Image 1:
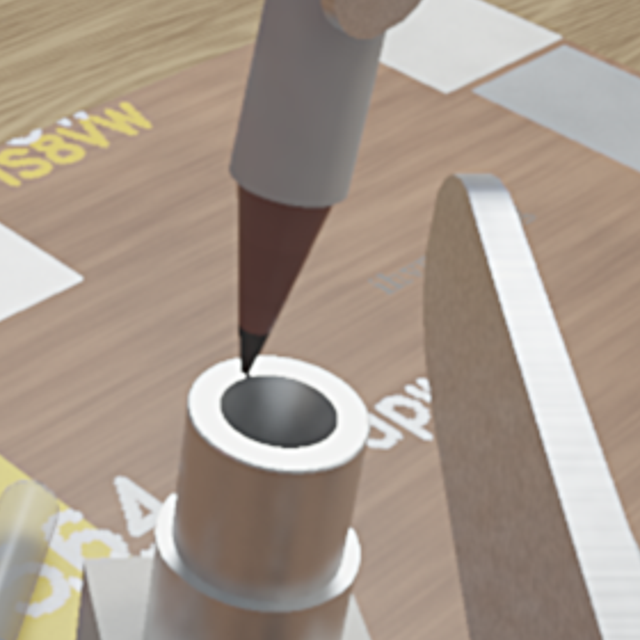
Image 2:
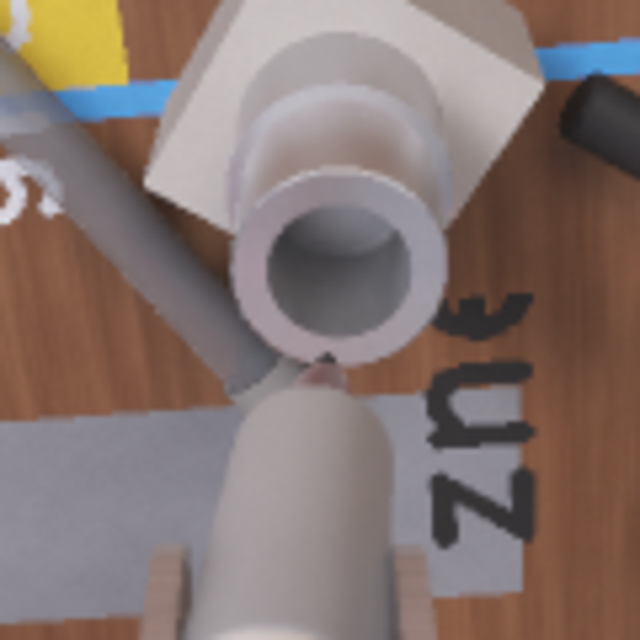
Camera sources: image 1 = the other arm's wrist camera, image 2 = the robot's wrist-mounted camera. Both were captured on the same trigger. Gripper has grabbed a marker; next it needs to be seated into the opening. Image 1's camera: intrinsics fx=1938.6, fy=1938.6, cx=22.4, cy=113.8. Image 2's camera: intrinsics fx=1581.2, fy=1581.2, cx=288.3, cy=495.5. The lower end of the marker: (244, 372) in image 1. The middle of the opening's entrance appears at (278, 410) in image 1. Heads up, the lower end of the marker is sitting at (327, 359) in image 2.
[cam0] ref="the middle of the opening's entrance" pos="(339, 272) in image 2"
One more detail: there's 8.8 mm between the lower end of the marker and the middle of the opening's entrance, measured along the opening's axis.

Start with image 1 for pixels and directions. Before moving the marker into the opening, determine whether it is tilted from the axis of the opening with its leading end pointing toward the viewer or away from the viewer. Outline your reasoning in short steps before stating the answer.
Leading end at (244, 372)
30 mm back along its center line: (288, 178)
If it were straight, that would be at (272, 189)
The difference has a component of 15.4 px away from the viewer
At about 3.85 px/mm, that's 15.4 / 3.85 = 4.0 mm
Its rear end leans asin(4.0 / 30) = 8° that way, so its leading end points toward the viewer
So: Toward

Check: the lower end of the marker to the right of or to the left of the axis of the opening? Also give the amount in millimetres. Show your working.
Leading end at (244, 372), opening at (278, 410)
Gap along the axis ≈ 8.8 mm
Pushed straight in, it lands at (237, 422)
Its miss has a component of 39.3 px to the left
Scale that way ≈ 7.12 px/mm
Offset = 39.3 / 7.12 = 5.5 mm
So: Left, 5.5 mm

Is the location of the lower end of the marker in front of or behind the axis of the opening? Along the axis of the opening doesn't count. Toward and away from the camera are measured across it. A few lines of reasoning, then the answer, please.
Image 1: leading end at (244, 372), opening at (278, 410)
Image 2: leading end at (327, 359), opening at (339, 272)
Let g be the gap along the axis, d the offset away from image 1's camera, and s the offset to the right in image 1
s ≈ -5.5 mm
In image 1 it looks 4.3 mm out along the axis: 0.8 g + 0.6 d + 0.01 s = 4.3
In image 2 it looks 10.0 mm out along the axis: 0.42 g - 0.69 d - 0.59 s = 10.0
Solving: g = 8.8 mm, d = -4.4 mm
So: In front

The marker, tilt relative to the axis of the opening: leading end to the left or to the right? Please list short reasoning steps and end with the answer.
Leading end at (244, 372)
30 mm back along its center line: (288, 178)
If it were straight, that would be at (272, 189)
The difference has a component of 13.7 px to the right
At about 7.64 px/mm, that's 13.7 / 7.64 = 1.8 mm
Its rear end leans asin(1.8 / 30) = 3° that way, so its leading end points to the left
So: Left
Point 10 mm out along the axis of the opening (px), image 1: (288, 354)
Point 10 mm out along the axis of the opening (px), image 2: (339, 310)
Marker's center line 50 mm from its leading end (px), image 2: (300, 552)
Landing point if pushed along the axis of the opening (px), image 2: (328, 325)

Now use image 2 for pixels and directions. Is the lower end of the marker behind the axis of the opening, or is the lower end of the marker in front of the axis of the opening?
Behind

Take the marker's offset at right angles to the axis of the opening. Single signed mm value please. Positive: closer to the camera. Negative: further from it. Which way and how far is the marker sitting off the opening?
-7.0
